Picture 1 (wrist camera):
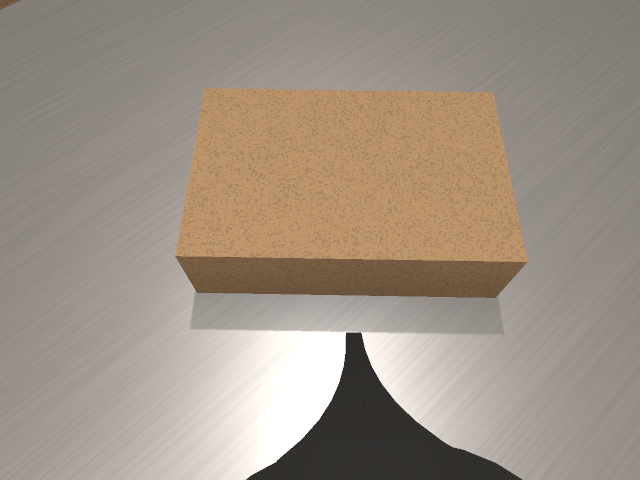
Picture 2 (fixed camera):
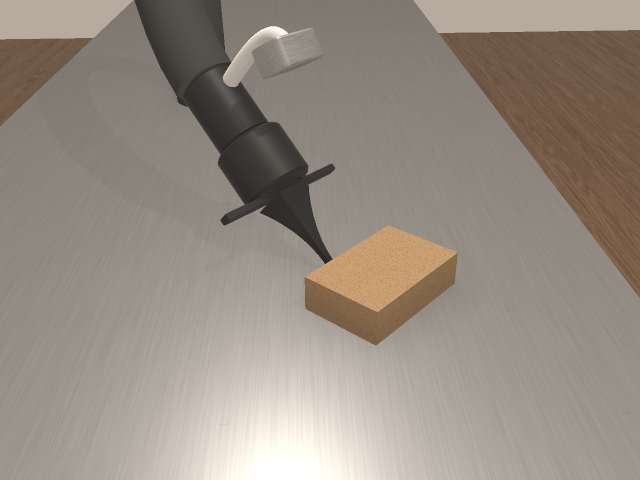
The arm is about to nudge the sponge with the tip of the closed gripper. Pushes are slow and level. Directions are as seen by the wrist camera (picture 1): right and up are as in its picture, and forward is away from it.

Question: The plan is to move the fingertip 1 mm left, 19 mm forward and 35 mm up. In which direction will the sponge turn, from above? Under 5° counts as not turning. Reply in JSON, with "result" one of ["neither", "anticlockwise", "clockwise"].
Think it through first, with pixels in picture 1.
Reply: The push goes from [353, 338] to [345, 228].
In picture 1, it goes mostly up.
The center of mass is at [347, 190]. Projected to the push's height, it's at [346, 199].
The push's line passes through the center of mass.
Pushing up, through the center of mass, slides it with almost no turn.
Answer: {"result": "neither"}

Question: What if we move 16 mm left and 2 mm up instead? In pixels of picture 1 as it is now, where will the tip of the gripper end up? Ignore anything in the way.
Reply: [301, 333]
